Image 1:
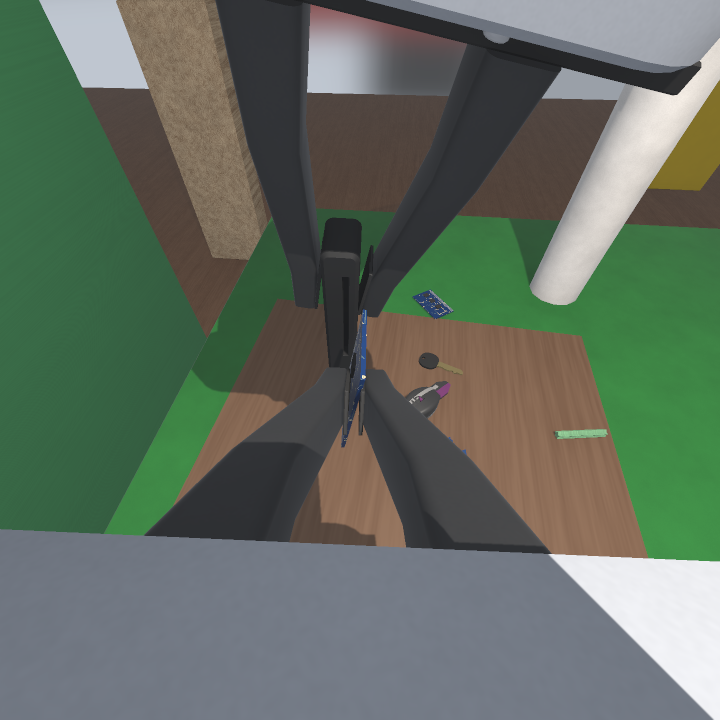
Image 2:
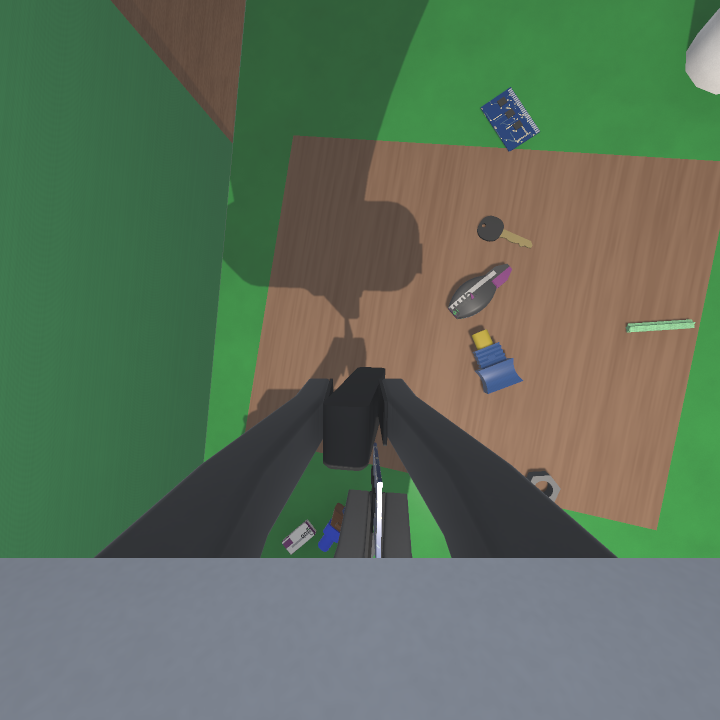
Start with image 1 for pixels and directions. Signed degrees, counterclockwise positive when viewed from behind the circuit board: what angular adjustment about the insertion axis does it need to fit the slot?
+7
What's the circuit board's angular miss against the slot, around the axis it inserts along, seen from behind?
7 degrees clockwise
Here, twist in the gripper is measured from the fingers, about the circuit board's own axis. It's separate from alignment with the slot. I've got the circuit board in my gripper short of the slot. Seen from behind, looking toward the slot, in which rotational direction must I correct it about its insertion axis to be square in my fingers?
Counter-clockwise
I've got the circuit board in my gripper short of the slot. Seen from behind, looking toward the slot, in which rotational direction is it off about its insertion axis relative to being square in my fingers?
Clockwise
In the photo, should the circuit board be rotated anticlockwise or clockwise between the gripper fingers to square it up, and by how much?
It should be rotated 7° anticlockwise between the fingers.
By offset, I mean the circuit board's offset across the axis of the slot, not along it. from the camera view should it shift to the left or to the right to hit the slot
to the left
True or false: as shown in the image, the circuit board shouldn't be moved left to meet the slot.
False
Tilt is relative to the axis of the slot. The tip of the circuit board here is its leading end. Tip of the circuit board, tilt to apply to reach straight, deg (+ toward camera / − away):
6°
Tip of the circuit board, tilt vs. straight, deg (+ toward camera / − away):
-6°
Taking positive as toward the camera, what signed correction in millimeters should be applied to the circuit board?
+4.6 mm
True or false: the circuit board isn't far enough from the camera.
False
